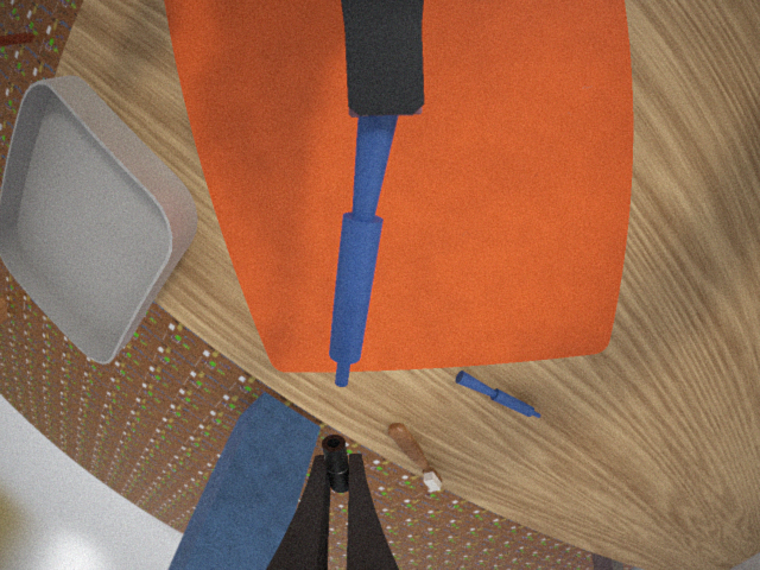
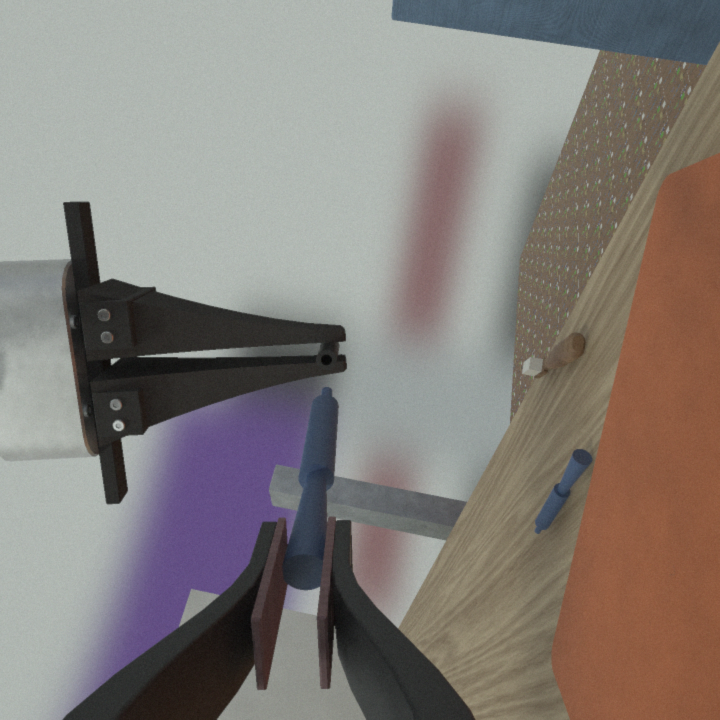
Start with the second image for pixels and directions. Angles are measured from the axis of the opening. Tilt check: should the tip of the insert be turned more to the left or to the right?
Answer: right

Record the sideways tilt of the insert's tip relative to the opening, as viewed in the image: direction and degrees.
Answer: Left, 2°

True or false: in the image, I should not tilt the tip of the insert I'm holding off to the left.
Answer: True

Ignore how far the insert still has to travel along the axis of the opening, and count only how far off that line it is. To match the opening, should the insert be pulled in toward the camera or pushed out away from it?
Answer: Pulled in

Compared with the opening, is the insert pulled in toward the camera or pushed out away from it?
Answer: Pushed out

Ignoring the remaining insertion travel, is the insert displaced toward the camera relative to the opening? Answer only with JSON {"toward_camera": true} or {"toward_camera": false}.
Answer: {"toward_camera": false}

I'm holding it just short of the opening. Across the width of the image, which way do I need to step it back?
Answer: To the left.

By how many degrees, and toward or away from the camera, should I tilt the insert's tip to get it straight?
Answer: 11 degrees, away from the camera.
